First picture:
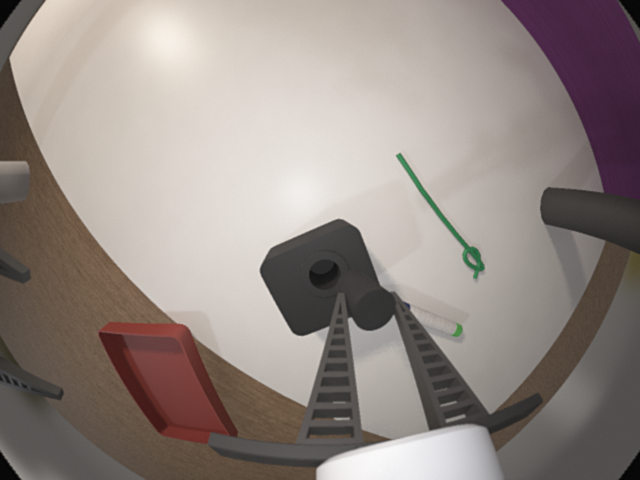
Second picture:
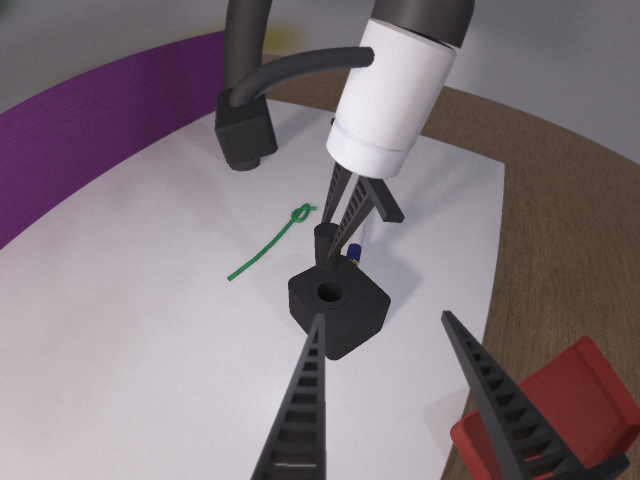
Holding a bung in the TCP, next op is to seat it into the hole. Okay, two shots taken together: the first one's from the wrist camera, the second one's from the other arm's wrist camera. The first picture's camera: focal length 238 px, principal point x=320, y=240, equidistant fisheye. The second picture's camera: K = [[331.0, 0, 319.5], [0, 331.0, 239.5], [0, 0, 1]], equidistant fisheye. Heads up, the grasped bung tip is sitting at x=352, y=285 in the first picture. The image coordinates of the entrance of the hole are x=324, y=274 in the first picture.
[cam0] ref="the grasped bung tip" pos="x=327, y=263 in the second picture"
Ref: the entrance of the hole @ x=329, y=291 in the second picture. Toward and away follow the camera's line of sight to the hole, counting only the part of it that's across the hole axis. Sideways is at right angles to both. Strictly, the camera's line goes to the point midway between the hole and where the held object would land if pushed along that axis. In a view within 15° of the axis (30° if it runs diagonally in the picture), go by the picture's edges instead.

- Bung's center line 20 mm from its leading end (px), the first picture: x=362, y=297
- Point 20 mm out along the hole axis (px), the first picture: x=327, y=284
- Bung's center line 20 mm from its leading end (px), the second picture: x=328, y=247
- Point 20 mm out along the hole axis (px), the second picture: x=331, y=279
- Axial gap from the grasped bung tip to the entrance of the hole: 23.8 mm
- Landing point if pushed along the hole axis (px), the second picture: x=326, y=279
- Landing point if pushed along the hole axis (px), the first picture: x=346, y=274
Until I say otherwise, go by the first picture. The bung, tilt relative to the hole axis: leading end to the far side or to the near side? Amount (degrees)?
3° to the near side
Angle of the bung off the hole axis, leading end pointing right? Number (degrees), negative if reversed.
-7
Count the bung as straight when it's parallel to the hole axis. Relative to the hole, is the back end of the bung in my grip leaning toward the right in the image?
Yes
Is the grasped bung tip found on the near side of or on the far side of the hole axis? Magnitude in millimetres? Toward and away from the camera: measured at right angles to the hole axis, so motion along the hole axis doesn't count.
7.2 mm to the far side
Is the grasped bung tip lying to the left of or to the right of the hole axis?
Right
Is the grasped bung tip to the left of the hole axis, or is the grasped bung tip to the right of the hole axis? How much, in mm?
15.6 mm right
